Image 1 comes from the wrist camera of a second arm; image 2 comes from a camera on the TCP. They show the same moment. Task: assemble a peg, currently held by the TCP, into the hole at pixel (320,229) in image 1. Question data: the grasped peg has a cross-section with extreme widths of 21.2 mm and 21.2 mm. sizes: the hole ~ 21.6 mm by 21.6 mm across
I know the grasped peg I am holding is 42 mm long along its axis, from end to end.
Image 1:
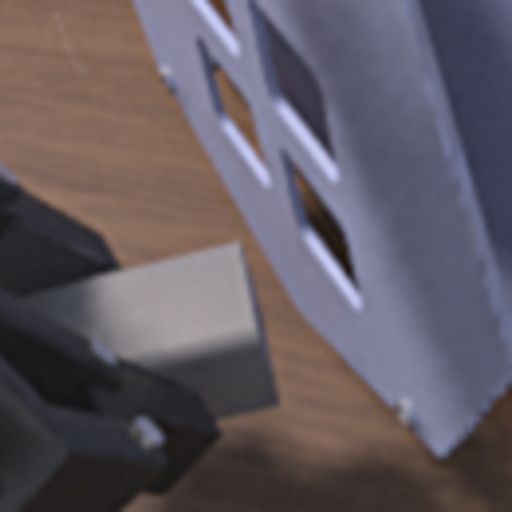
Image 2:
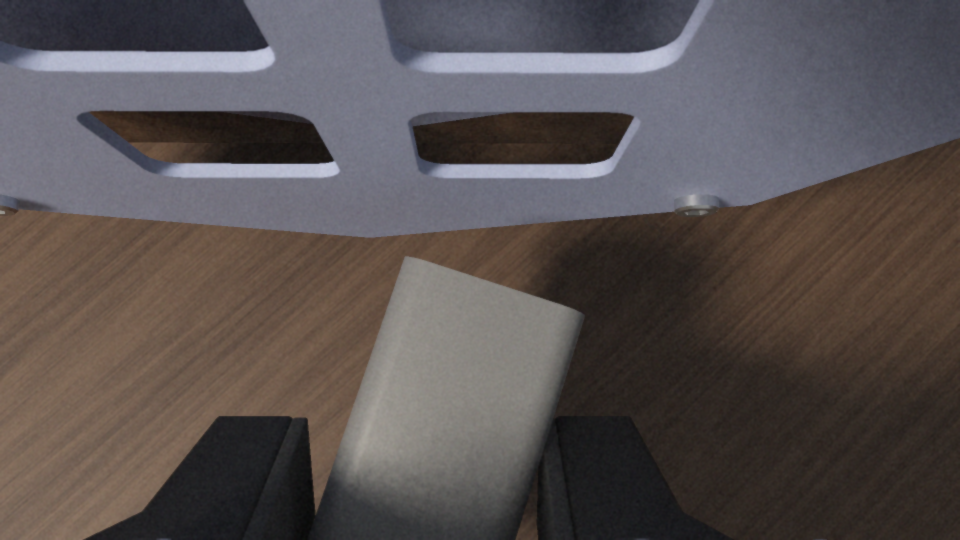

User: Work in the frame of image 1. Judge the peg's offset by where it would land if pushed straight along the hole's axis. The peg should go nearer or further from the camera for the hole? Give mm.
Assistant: Nearer, 15.5 mm.
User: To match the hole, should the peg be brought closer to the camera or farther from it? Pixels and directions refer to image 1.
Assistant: Closer
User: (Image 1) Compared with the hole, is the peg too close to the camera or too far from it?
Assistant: Too far
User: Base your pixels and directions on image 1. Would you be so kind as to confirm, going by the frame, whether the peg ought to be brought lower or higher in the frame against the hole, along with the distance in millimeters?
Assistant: Higher, 8.7 mm
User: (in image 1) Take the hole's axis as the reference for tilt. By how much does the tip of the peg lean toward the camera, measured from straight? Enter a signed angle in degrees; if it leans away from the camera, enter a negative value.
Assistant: 12.0°
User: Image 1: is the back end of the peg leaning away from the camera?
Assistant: yes
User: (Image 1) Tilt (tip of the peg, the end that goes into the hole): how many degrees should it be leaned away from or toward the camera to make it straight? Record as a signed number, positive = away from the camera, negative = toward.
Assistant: 12.0°
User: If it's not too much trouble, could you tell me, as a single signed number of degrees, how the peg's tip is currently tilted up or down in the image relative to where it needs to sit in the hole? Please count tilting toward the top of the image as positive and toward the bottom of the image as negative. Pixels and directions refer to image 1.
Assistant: -13.7°
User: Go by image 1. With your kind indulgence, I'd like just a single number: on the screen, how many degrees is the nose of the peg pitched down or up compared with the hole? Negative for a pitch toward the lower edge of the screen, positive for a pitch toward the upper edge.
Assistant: -13.7°
